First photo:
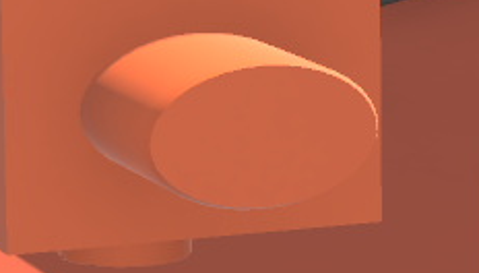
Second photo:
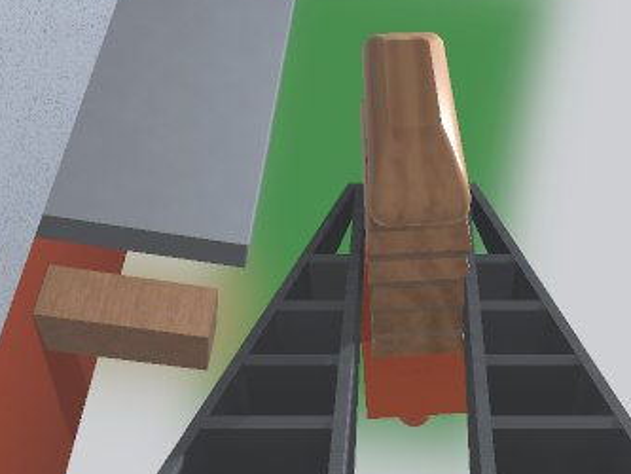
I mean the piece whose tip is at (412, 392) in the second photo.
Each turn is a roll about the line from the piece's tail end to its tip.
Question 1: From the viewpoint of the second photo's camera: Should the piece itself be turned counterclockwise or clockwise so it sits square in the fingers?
Clockwise
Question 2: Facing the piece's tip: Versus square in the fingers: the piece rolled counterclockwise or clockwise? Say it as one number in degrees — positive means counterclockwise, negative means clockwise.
-4
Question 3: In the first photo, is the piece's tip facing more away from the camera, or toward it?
Toward
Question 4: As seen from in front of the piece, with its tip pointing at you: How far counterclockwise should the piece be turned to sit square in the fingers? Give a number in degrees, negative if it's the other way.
4
